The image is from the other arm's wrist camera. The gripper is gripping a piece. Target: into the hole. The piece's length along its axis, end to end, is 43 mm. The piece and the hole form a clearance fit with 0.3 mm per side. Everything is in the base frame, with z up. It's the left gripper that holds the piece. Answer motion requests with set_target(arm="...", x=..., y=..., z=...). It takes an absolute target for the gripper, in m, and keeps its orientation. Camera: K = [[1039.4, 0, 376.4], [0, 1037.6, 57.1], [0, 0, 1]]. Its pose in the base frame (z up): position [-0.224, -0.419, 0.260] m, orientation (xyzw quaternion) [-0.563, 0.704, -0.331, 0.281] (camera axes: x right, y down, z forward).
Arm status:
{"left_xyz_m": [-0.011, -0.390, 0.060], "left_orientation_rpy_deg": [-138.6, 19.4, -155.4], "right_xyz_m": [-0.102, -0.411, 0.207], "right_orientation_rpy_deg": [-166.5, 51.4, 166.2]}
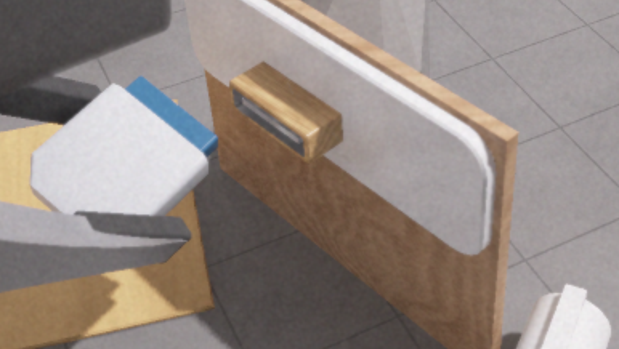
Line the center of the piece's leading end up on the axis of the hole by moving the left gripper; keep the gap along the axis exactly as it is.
set_target(arm="left", x=-0.030, y=-0.402, z=0.061)
